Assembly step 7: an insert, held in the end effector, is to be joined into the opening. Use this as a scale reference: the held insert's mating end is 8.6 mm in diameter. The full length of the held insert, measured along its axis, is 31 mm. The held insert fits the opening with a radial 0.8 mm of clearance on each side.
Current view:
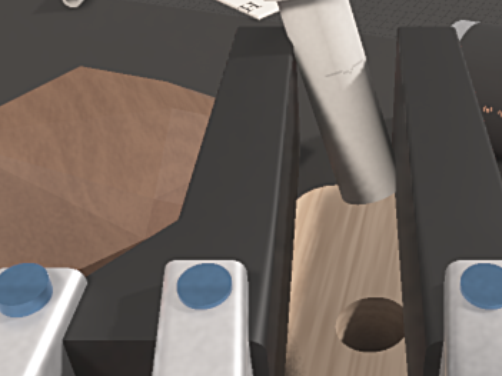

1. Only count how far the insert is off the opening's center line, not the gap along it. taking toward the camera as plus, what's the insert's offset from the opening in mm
-10.3 mm
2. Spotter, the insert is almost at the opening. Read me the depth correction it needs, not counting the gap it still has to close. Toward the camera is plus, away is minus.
+10.3 mm
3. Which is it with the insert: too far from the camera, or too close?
Too far from the camera, 10.3 mm.
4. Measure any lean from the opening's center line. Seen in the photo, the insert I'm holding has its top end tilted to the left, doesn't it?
Yes
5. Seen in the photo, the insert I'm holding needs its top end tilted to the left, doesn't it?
No
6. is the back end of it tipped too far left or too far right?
left
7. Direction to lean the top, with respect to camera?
Toward the camera.
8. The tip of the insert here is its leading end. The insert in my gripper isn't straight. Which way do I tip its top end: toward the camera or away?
Toward the camera.
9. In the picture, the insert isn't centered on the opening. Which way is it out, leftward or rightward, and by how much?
Rightward, 2.2 mm
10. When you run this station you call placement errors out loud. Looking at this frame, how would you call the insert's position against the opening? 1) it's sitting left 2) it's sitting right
2
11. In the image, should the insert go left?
Yes
